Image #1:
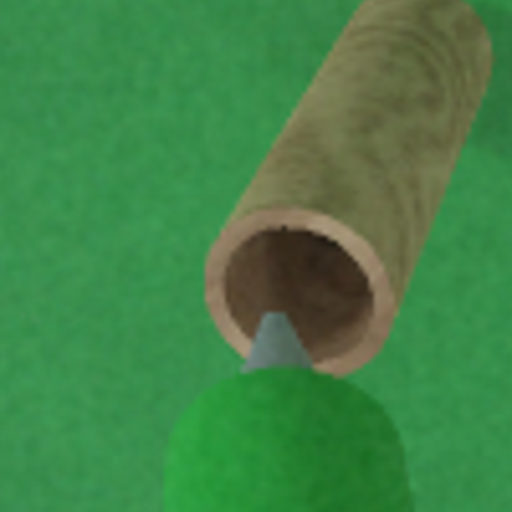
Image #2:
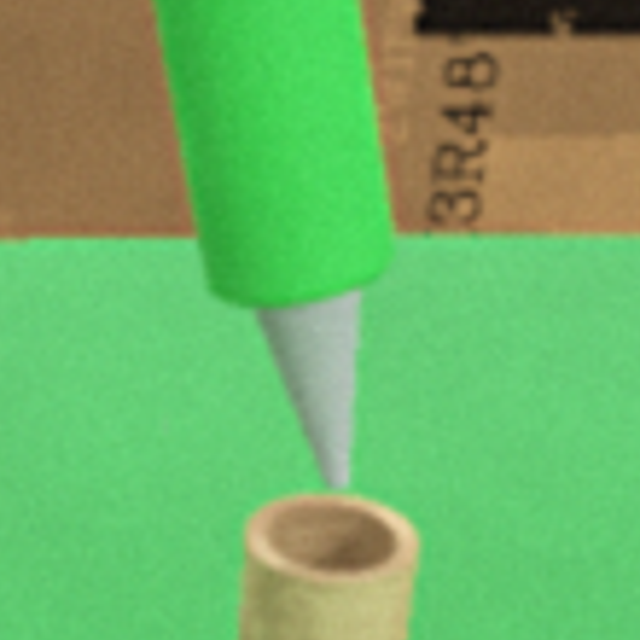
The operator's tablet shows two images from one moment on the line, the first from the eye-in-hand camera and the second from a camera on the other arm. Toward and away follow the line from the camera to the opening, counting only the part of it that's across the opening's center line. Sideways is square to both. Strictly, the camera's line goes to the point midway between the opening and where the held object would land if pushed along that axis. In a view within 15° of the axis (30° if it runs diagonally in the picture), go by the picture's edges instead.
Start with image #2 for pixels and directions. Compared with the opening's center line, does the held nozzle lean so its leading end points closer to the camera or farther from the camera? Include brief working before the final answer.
If it were straight, the held nozzle would be seen about 61° from end-on
It's seen about 68° from end-on
Its back end leans 68 - 61 = 7° farther from the camera, so its leading end points closer to the camera
Final answer: Closer
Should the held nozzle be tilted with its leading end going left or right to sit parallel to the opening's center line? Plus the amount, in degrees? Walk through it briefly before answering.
Leading end at (336, 485)
30 mm back along its center line: (287, 188)
If it were straight, that would be at (366, 198)
The difference has a component of 80.8 px left
At about 10.89 px/mm, that's 80.8 / 10.89 = 7.4 mm
Its back end leans asin(7.4 / 30) = 14° that way, so its leading end points right
Final answer: Left, 14°
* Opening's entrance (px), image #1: (297, 296)
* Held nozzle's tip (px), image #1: (275, 322)
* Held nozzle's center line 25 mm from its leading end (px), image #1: (287, 490)
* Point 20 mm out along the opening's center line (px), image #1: (239, 415)
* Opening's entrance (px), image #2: (331, 537)
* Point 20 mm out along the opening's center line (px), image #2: (350, 357)
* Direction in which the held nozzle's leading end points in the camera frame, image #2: [0.19, 0.88, 0.44]
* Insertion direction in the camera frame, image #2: [-0.04, 0.82, 0.57]
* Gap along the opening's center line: 6.5 mm
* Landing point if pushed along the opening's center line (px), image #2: (331, 542)
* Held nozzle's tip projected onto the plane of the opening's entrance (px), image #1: (293, 286)
